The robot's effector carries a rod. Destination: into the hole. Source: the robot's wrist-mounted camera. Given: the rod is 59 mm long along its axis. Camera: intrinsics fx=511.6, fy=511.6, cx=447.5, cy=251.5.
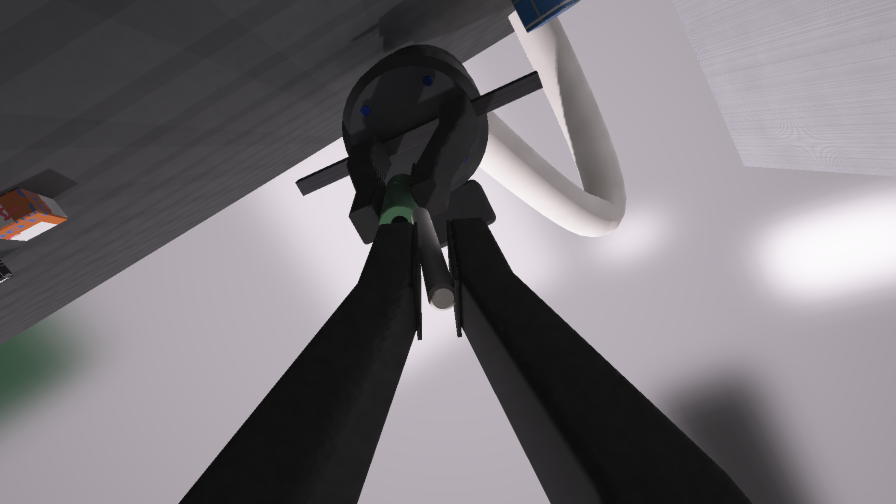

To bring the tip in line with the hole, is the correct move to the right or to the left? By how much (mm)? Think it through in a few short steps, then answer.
Tip at (420, 215), hole at (399, 224)
Gap along the axis ≈ 7.7 mm
Pushed straight in, it lands at (420, 206)
Its miss has a component of 19.5 px to the right
Scale that way ≈ 3.36 px/mm
Offset = 19.5 / 3.36 = 5.8 mm
=> 5.8 mm left
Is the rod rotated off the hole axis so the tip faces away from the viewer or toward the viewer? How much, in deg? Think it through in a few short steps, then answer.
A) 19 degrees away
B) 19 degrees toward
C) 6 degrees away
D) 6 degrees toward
If it were straight, the rod would be seen about 20° from end-on
It's seen about 14° from end-on
Its back end leans 20 - 14 = 6° toward the viewer, so its tip points away from the viewer
=> C
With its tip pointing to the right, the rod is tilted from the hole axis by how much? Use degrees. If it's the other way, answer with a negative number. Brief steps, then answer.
Tip at (420, 215)
50 mm back along its center line: (437, 279)
If it were straight, that would be at (421, 306)
The difference has a component of 14.7 px to the right
At about 5.21 px/mm, that's 14.7 / 5.21 = 2.8 mm
Its back end leans asin(2.8 / 50) = 3° that way, so its tip points to the left
=> -3
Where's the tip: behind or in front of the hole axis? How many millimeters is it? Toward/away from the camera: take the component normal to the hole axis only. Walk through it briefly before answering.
Tip at (420, 215), hole at (399, 224)
Gap along the axis ≈ 7.7 mm
Pushed straight in, it lands at (420, 206)
Its miss has a component of 18.4 px toward the viewer
Scale that way ≈ 3.15 px/mm
Offset = 18.4 / 3.15 = 5.8 mm
=> 5.8 mm in front
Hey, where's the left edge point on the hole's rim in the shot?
(390, 223)
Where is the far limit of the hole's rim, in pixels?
(399, 232)
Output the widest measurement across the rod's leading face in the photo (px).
14
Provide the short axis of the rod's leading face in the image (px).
13
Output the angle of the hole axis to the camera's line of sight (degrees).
21
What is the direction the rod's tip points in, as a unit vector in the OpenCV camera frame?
[-0.12, -0.31, 0.94]
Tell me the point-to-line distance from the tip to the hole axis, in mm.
8.2
